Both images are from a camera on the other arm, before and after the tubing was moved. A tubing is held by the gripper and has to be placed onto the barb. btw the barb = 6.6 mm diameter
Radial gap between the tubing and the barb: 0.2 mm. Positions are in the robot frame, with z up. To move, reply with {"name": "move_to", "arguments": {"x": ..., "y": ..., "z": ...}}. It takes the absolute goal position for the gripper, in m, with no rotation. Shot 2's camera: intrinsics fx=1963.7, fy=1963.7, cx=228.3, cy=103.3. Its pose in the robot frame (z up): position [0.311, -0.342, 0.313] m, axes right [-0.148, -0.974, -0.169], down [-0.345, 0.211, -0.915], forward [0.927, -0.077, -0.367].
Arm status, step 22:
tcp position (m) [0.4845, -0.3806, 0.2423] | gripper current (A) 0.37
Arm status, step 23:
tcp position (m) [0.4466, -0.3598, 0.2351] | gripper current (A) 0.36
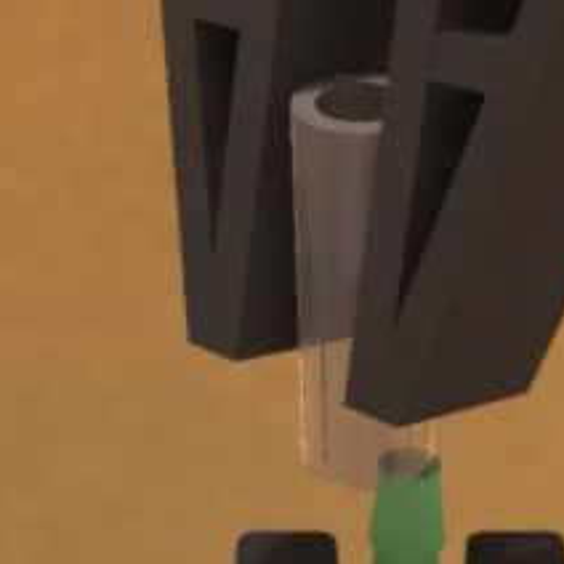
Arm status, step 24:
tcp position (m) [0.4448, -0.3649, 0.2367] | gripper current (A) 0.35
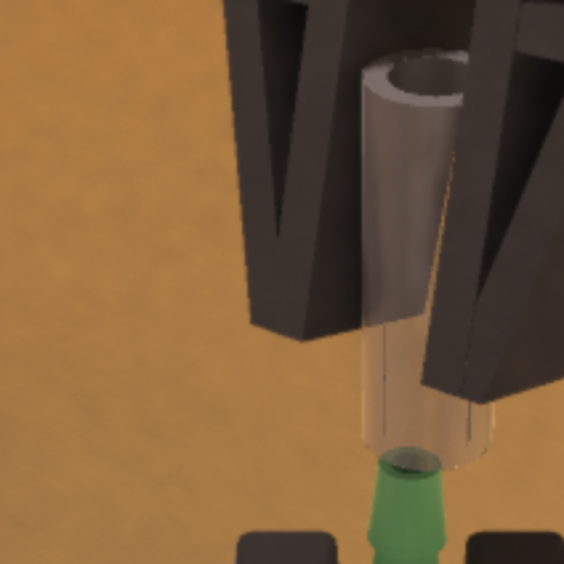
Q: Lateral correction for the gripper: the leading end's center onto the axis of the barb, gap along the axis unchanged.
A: {"name": "move_to", "arguments": {"x": 0.4458, "y": -0.3639, "z": 0.2369}}

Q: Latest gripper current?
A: 0.35 A

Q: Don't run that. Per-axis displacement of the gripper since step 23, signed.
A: [-0.0018, -0.0051, 0.0016]
